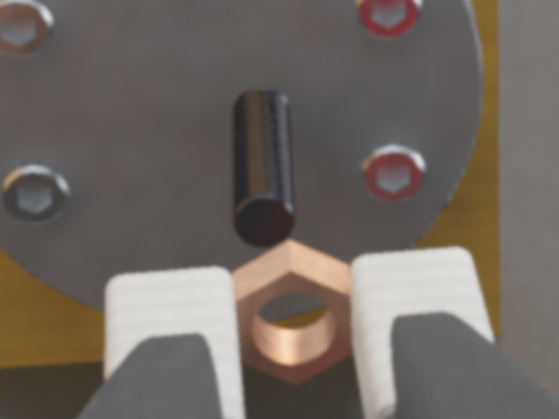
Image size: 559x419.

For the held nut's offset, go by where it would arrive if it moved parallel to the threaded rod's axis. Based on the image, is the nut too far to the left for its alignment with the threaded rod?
No
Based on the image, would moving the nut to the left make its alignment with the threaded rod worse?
No
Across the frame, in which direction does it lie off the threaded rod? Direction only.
right
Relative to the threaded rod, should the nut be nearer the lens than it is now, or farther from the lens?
Farther
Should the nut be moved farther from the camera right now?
Yes
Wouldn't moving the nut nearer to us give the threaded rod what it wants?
No
